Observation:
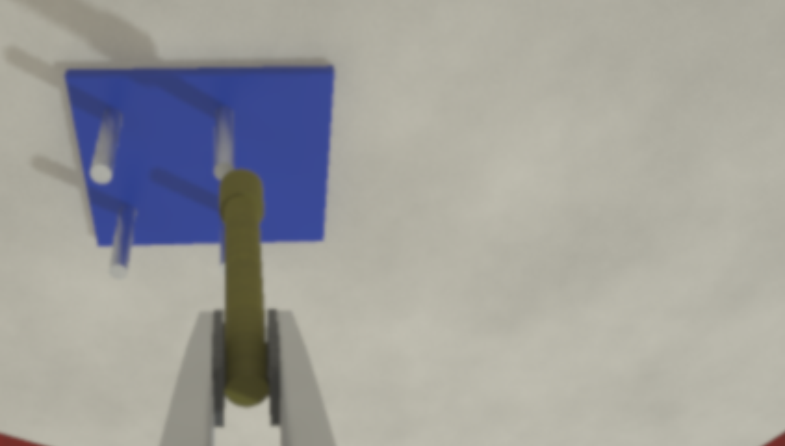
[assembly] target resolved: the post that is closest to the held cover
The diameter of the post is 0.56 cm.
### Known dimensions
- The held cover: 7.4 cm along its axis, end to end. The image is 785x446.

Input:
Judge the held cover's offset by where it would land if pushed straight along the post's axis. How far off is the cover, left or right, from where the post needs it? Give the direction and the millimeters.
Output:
4.4 mm right

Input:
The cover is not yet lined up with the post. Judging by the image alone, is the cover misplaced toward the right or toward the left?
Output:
Toward the right

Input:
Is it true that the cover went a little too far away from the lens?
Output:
Yes

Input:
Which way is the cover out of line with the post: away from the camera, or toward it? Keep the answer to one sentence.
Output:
It is out of line away from the camera.
